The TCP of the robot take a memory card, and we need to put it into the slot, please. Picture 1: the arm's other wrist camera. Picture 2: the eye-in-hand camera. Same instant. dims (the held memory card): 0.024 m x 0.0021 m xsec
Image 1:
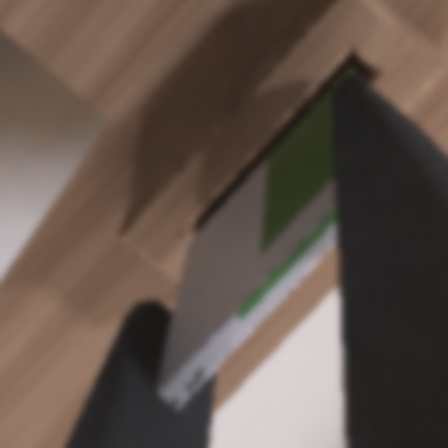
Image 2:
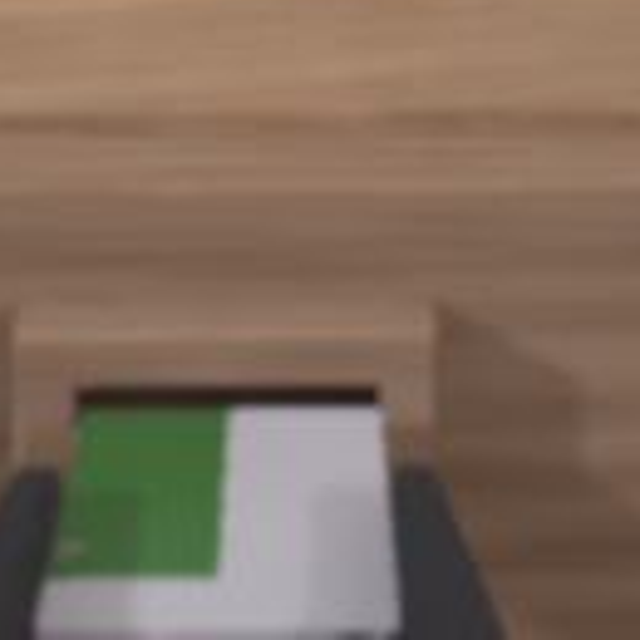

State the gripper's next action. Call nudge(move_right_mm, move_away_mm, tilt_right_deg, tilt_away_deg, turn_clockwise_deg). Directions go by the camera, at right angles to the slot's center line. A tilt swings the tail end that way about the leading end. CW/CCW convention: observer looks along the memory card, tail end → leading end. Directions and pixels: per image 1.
nudge(0.3, -0.4, 0, 0, 0)
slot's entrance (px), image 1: (279, 154)
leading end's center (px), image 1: (275, 164)
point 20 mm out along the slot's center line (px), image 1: (275, 226)
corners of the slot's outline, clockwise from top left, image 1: (351, 50), (377, 72), (209, 254), (183, 233)
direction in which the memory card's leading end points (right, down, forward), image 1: [0.06, -0.21, 0.98]
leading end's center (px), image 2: (231, 421)
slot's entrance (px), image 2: (225, 410)
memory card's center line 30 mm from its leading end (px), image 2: (218, 627)
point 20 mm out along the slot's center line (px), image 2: (215, 535)
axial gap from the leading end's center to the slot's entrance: 2.0 mm
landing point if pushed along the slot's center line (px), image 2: (232, 410)
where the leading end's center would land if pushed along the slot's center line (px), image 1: (275, 158)
